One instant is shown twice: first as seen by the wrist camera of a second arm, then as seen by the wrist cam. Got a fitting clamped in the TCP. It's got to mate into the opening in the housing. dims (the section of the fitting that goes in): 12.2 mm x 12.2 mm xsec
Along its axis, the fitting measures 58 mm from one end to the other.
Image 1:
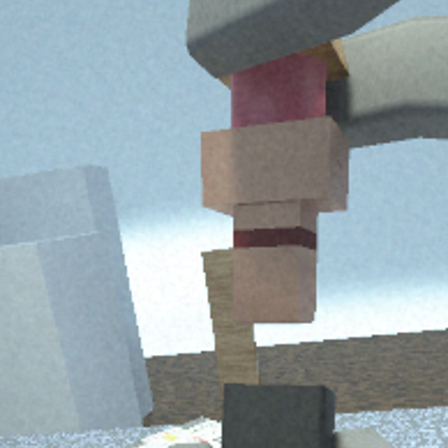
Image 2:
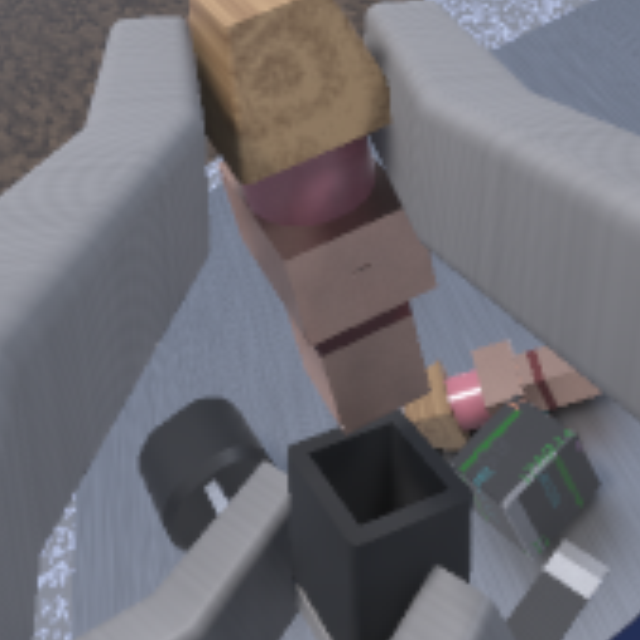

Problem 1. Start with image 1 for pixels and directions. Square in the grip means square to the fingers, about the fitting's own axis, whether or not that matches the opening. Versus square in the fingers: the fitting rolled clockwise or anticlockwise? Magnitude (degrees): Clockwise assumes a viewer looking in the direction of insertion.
14° anticlockwise

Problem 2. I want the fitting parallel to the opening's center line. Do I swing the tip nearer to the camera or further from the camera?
nearer

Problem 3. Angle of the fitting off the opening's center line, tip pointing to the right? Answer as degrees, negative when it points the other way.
+2
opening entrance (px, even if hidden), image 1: [282, 389]
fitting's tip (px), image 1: [275, 323]
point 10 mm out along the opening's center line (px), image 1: [285, 336]
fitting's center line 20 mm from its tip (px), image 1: [276, 210]
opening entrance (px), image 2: [376, 470]
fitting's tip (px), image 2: [366, 383]
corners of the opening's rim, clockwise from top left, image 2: [307, 453], [391, 421], [449, 489], [359, 526]
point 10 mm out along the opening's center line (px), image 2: [376, 408]
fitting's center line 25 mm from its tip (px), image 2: [323, 230]
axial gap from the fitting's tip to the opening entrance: 12.5 mm
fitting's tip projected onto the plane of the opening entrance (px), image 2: [367, 460]
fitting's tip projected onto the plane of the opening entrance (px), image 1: [272, 389]

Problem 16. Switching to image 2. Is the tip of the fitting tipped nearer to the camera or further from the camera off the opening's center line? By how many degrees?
7° further
